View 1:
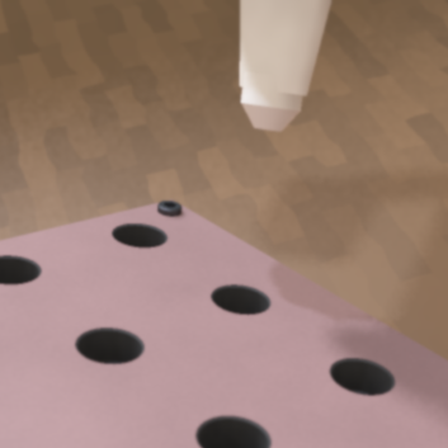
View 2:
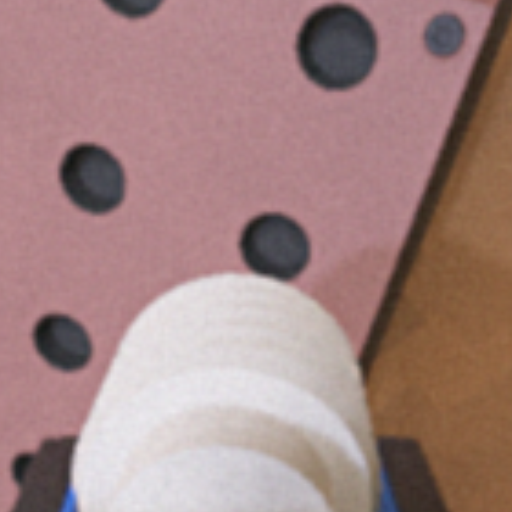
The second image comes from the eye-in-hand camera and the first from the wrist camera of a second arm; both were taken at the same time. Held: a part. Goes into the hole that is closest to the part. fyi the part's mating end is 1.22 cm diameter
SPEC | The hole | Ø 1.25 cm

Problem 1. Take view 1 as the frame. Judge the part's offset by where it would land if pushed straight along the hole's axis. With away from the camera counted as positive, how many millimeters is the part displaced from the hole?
5.3 mm
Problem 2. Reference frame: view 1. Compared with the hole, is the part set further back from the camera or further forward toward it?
Further back
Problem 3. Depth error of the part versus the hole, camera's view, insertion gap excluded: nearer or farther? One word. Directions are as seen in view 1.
farther
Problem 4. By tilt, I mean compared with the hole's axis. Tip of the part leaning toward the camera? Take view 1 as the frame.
Yes
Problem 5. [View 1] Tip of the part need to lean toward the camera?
No
